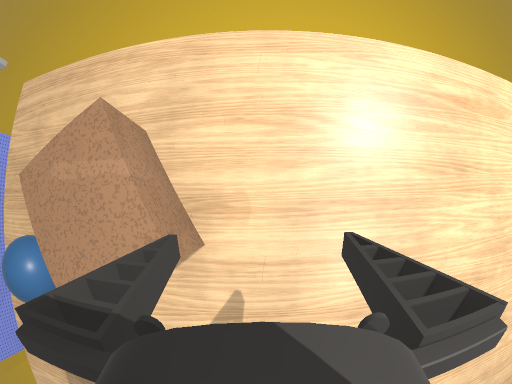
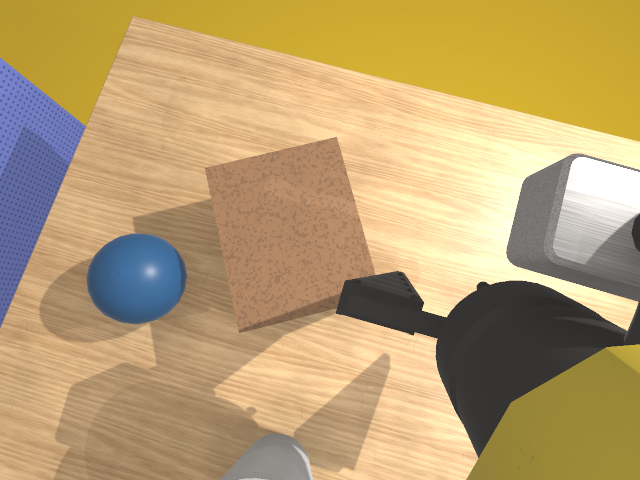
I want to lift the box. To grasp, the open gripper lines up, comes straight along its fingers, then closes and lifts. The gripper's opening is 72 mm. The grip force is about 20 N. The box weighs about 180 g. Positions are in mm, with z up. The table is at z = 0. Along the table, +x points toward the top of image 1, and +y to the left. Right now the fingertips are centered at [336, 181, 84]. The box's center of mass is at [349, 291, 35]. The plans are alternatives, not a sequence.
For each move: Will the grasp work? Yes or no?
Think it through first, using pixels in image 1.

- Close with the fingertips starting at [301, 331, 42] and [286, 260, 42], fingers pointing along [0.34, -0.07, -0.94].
Open fingertips: [65, 272] and [142, 306]
Their height above the table: 42 mm
Way in: clear.
The fingers overlap it by 32 mm from their tips.
They meet a corner or a slope.
That's too steep for friction to hold.
Answer: No

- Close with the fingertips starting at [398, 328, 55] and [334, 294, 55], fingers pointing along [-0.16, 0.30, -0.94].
Open fingertips: [60, 143] and [87, 233]
Their height above the table: 55 mm
Way in: a finger hits the box at [83, 227].
Answer: No
